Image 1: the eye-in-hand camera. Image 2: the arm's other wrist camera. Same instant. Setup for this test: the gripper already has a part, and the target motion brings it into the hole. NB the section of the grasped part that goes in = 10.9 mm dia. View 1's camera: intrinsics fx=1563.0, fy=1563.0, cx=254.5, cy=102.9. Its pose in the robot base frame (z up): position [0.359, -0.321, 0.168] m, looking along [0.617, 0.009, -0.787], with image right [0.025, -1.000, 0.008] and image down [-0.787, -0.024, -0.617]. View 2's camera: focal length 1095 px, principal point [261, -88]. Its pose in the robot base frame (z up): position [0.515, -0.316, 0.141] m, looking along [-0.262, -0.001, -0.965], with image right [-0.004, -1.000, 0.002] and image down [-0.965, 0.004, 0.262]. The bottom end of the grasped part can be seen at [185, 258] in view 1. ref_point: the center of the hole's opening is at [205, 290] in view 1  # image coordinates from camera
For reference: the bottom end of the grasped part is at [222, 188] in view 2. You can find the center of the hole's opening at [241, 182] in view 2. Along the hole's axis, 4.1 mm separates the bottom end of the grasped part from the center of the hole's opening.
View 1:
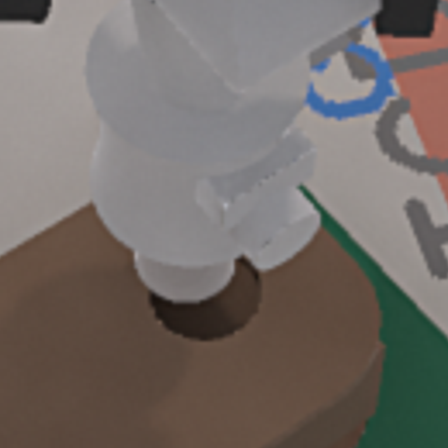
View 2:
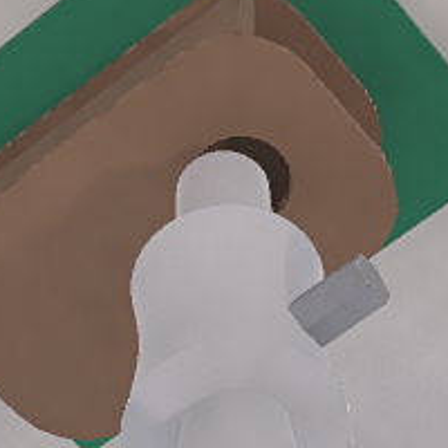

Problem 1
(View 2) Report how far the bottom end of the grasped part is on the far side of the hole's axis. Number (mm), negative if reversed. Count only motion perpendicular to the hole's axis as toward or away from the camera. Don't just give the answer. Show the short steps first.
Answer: View 2: tip at [222, 188], hole at [241, 182]
View 1: tip at [185, 258], hole at [205, 290]
Let g be the gap along the axis, d the offset away from view 2's camera, and s the offset to the right in view 2
s ≈ -2.2 mm
In view 2 it looks 0.8 mm out along the axis: 0.49 g + 0.87 d + 0.01 s = 0.8
In view 1 it looks 3.5 mm out along the axis: 0.52 g - 0.85 d - 0.11 s = 3.5
Solving: g = 4.1 mm, d = -1.3 mm
=> -1.3

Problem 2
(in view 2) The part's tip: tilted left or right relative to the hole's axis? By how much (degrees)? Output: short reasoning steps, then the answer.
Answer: Tip at [222, 188]
30 mm back along its center line: [232, 375]
If it were straight, that would be at [212, 354]
The difference has a component of 21.5 px right
At about 10.83 px/mm, that's 21.5 / 10.83 = 2.0 mm
Its tail end leans asin(2.0 / 30) = 4° that way, so its tip points left
=> Left, 4°

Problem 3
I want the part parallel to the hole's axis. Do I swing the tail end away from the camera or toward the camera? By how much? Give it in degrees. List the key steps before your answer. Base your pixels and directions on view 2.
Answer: If it were straight, the part would be seen about 29° from end-on
It's seen about 34° from end-on
Its tail end leans 34 - 29 = 5° away from the camera, so its tip points toward the camera
=> Toward, 5°
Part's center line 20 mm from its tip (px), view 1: [191, 163]
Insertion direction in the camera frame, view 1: [-0.01, 0.62, 0.79]
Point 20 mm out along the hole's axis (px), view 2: [238, 278]
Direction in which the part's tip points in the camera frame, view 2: [-0.06, -0.34, 0.94]
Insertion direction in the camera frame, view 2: [0.00, -0.26, 0.96]
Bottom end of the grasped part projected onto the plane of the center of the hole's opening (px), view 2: [223, 172]
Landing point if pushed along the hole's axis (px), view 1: [186, 278]
